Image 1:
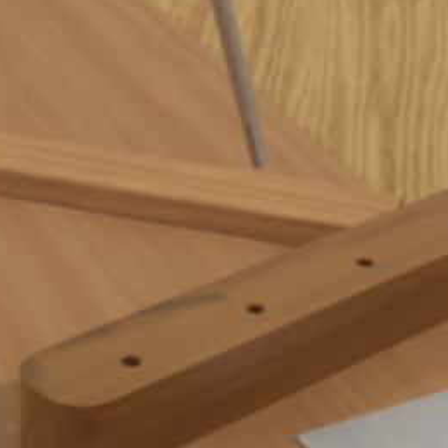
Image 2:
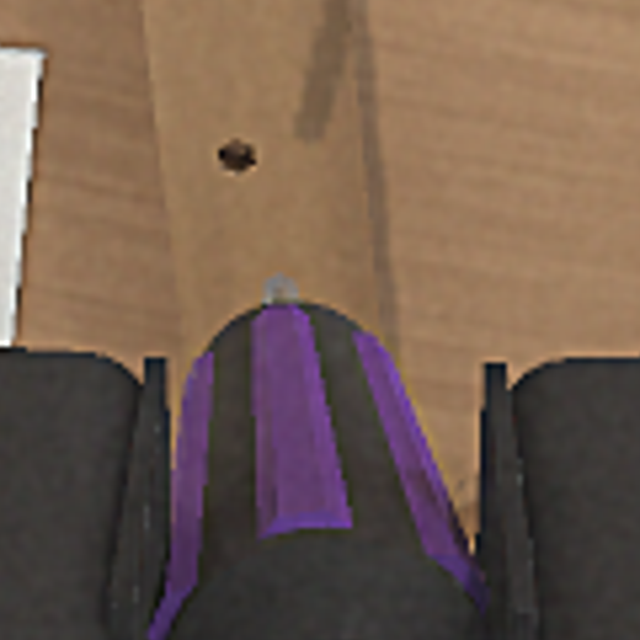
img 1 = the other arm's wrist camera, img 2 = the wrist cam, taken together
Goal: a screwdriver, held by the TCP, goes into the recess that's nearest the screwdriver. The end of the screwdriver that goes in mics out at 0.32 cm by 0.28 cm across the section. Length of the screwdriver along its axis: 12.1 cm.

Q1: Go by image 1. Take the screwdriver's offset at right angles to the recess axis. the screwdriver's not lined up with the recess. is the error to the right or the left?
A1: to the left
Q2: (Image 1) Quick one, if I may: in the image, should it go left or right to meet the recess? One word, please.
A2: right
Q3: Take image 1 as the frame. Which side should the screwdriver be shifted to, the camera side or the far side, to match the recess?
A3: The camera side, 2.0 mm.
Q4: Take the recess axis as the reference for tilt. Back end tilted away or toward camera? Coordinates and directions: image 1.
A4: toward
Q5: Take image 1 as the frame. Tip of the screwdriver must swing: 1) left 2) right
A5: 1
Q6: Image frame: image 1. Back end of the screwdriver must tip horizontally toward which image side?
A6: Right
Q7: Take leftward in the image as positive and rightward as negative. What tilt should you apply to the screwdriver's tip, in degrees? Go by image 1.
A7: 14°
